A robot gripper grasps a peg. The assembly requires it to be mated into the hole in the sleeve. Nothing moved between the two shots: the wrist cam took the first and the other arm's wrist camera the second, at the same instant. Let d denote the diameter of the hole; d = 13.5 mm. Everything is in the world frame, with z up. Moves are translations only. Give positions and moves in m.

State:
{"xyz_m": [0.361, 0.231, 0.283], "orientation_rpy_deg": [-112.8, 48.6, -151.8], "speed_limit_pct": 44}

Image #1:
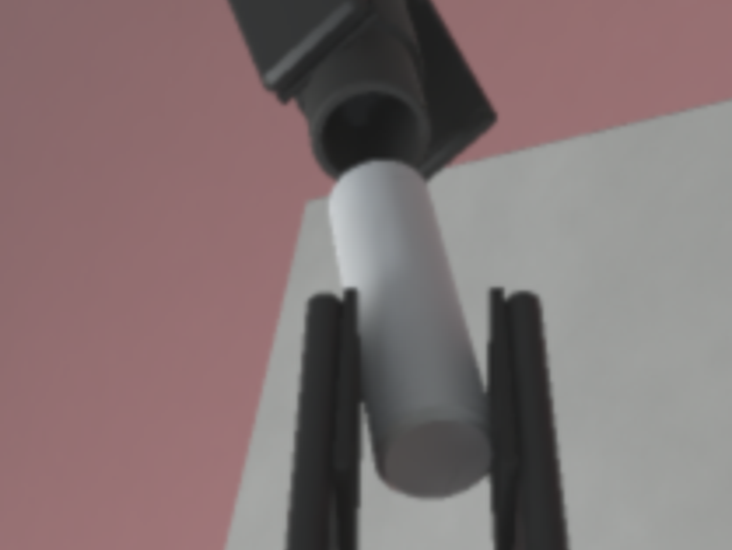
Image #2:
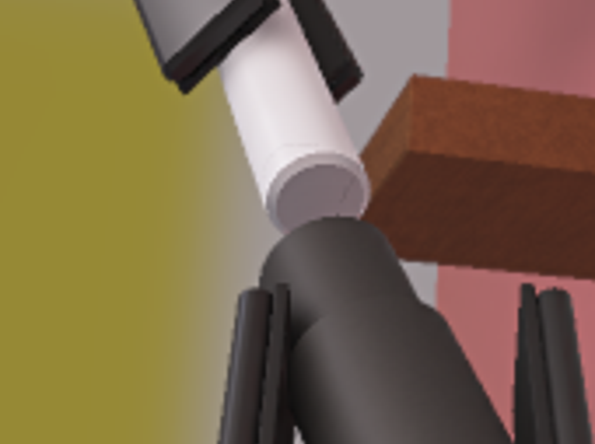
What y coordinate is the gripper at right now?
0.231 m
